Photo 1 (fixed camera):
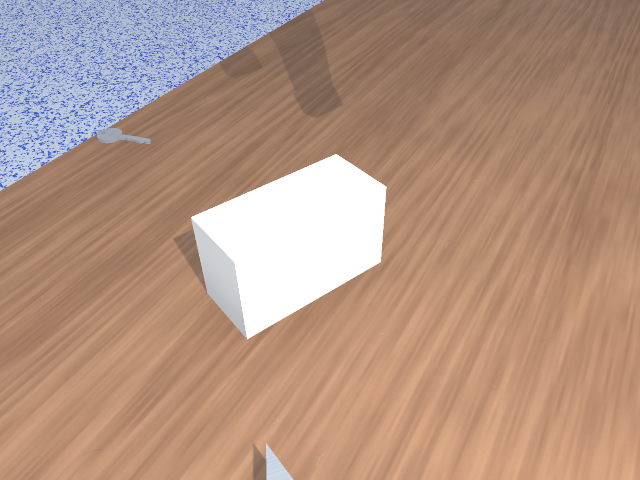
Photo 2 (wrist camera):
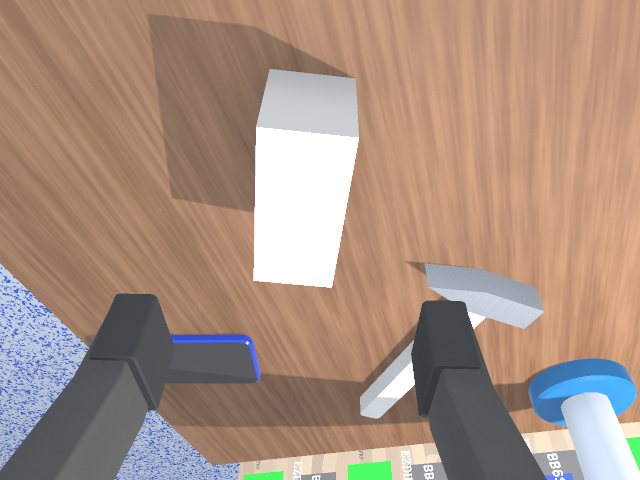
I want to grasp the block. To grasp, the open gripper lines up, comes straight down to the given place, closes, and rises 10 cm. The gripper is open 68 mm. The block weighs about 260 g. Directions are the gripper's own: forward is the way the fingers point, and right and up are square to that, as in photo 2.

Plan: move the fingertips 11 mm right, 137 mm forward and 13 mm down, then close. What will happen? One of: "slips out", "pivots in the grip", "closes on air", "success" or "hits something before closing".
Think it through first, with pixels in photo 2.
Open fingertips: (265, 116) and (402, 118)
Their height above the table: 36 mm
Way in: a finger hits the block at (259, 164).
Answer: hits something before closing
